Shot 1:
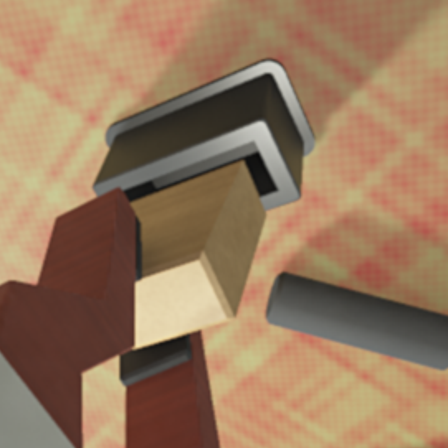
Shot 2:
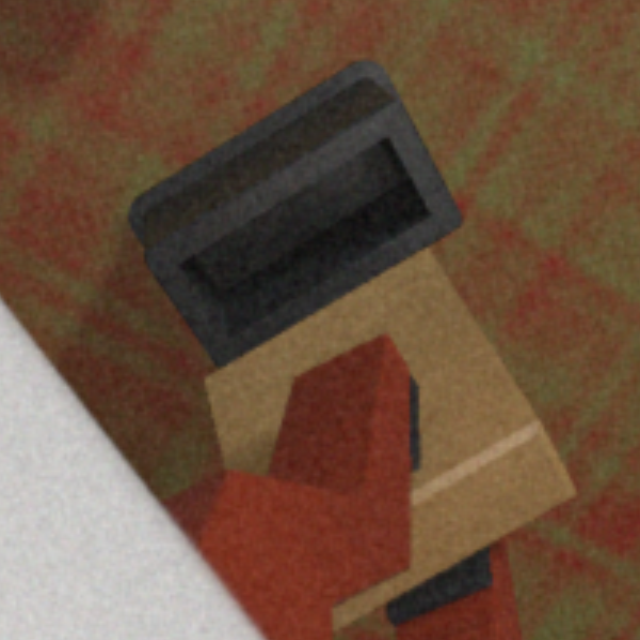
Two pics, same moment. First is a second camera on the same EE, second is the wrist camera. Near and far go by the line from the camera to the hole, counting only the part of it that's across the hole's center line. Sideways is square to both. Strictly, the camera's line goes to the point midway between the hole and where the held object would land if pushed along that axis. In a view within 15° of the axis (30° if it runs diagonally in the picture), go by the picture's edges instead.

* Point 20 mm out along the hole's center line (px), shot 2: (330, 288)

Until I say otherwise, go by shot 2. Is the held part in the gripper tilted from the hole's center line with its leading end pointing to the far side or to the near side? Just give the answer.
Near side
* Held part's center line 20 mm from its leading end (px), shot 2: (379, 447)
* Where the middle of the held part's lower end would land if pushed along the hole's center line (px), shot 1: (192, 160)
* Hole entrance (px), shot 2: (306, 239)
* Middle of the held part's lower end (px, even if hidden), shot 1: (176, 214)
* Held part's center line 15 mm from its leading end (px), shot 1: (154, 253)
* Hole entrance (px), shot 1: (193, 192)
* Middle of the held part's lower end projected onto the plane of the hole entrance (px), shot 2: (313, 293)

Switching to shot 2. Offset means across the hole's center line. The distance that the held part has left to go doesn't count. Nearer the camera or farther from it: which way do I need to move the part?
Nearer the camera.

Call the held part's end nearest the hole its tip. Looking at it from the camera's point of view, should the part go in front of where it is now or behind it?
front
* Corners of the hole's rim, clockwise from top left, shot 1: (112, 194), (254, 140), (279, 191), (139, 238)
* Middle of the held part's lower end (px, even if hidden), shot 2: (334, 342)
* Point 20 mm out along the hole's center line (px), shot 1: (177, 256)

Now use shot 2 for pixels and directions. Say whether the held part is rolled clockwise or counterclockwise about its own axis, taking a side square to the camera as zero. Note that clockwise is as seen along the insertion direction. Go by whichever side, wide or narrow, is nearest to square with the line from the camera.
Counterclockwise
